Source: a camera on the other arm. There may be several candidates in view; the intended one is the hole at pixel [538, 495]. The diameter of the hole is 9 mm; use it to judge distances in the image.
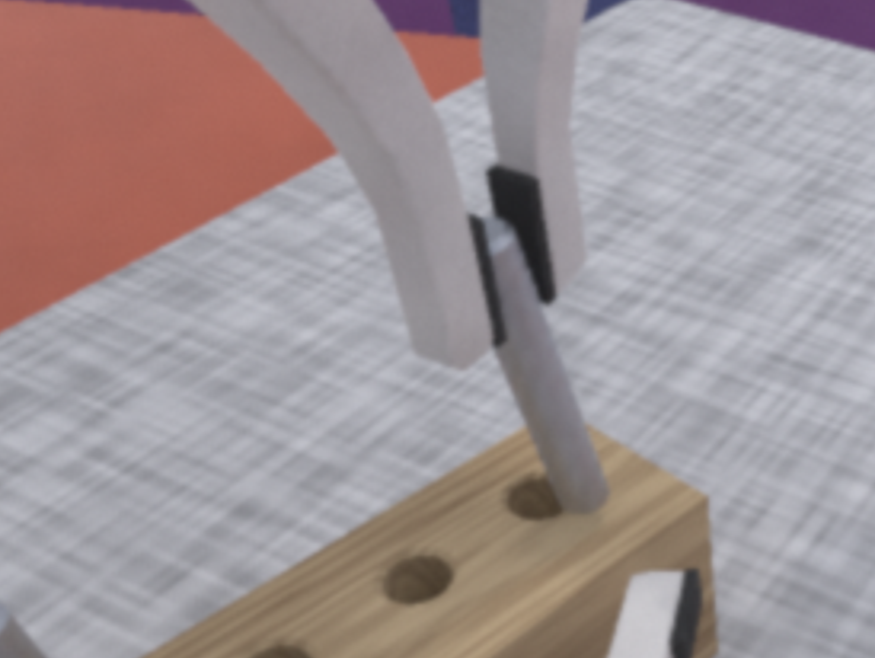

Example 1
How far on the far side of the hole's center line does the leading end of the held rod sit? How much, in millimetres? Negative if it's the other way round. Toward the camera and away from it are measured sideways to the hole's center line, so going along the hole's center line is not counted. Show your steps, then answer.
Tip at (585, 499), hole at (538, 495)
Gap along the axis ≈ 2.5 mm
Pushed straight in, it lands at (588, 512)
Its miss has a component of 25.3 px nearer to the camera
Scale that way ≈ 4.76 px/mm
Offset = 25.3 / 4.76 = 5.3 mm
=> -5.3
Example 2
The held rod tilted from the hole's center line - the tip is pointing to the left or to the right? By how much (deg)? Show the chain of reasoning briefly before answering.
Tip at (585, 499)
30 mm back along its center line: (516, 326)
If it were straight, that would be at (551, 309)
The difference has a component of 37.8 px to the left
At about 8.85 px/mm, that's 37.8 / 8.85 = 4.3 mm
Its top leans asin(4.3 / 30) = 8° that way, so its tip points to the right
=> right, 8°
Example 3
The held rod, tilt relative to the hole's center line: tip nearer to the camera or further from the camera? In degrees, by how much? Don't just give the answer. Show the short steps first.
If it were straight, the held rod would be seen about 49° from end-on
It's seen about 45° from end-on
Its top leans 49 - 45 = 4° nearer to the camera, so its tip points further from the camera
=> further, 4°
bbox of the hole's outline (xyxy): [505, 474, 571, 516]
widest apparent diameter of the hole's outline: 66 px
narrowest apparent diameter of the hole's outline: 42 px
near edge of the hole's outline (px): (542, 516)
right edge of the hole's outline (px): (571, 489)
